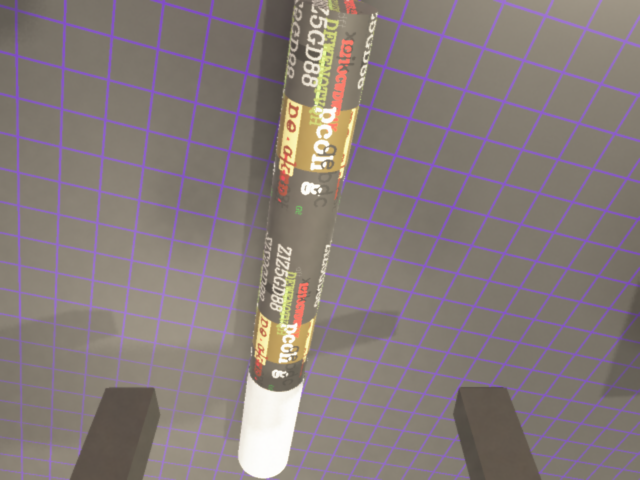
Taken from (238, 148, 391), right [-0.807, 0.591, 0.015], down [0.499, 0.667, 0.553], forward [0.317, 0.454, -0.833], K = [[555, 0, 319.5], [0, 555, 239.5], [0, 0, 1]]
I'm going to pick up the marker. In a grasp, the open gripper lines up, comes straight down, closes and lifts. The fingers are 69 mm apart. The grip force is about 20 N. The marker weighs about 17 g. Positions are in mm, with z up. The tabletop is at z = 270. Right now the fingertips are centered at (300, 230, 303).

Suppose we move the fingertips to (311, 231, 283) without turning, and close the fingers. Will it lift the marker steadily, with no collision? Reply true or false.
false

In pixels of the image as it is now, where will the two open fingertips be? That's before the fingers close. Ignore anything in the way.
(149, 356) and (405, 356)

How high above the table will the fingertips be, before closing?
13 mm

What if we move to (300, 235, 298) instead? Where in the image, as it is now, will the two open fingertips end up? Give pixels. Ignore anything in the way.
(178, 391) and (459, 391)

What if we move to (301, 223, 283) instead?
(151, 322) and (419, 322)
